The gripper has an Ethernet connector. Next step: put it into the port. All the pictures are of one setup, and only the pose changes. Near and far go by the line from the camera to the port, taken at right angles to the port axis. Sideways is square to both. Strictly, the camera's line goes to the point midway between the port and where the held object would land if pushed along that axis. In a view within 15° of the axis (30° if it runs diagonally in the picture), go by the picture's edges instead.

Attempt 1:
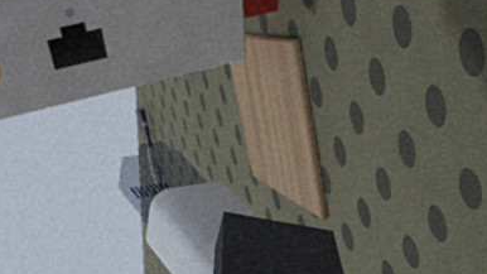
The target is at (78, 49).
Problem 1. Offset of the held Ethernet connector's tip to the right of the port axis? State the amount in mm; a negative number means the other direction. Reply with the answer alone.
3
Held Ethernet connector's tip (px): (148, 168)

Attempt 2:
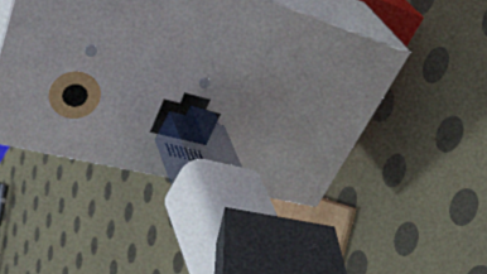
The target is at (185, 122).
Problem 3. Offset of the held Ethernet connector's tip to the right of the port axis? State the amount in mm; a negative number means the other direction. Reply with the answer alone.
0
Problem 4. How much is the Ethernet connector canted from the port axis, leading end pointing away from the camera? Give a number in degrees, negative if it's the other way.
-5
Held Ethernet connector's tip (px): (189, 131)

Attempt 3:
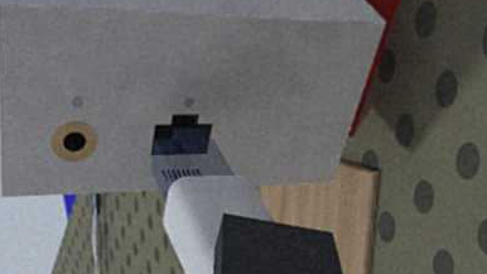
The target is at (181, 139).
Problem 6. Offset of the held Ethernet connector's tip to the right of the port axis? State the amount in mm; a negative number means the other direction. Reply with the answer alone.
-1
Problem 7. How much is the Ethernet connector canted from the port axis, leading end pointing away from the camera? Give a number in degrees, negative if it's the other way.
0
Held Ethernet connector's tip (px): (181, 153)

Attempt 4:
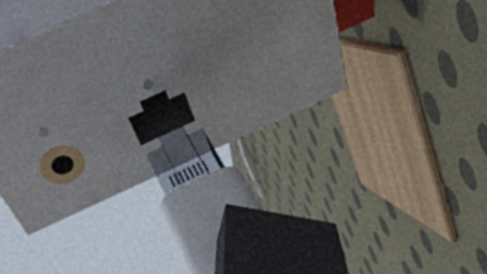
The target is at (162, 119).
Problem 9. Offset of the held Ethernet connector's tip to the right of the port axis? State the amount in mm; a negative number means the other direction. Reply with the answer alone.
0
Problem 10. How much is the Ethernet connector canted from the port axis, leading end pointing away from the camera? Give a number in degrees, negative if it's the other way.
0
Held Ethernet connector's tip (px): (179, 153)

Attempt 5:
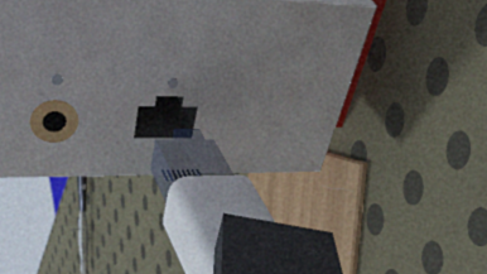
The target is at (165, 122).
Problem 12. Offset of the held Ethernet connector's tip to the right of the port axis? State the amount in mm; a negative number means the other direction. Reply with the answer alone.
0
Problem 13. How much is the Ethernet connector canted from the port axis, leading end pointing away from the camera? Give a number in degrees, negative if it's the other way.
0
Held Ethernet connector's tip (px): (181, 153)

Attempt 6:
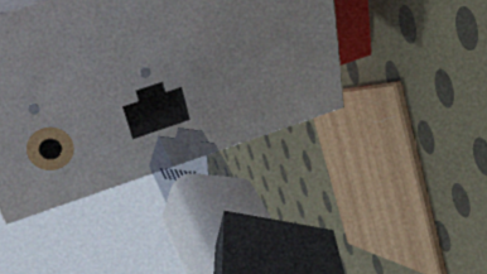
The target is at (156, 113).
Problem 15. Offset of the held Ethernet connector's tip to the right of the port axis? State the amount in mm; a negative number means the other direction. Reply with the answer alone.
0
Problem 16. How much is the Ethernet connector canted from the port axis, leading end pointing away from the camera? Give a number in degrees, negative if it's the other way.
-8
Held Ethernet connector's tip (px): (181, 153)

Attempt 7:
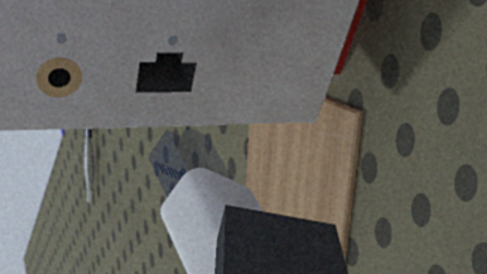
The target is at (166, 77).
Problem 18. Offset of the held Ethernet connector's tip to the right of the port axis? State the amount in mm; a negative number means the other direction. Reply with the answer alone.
-3
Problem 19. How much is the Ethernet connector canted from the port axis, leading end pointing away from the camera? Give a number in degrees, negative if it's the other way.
5
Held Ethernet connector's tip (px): (181, 153)

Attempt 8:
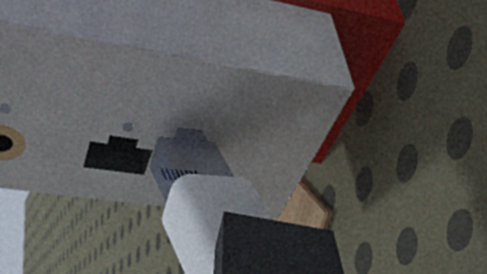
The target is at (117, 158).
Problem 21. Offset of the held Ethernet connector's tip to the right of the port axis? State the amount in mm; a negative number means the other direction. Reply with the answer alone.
12
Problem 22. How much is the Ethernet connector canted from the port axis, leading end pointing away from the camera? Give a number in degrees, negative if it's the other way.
10
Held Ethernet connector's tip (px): (181, 153)
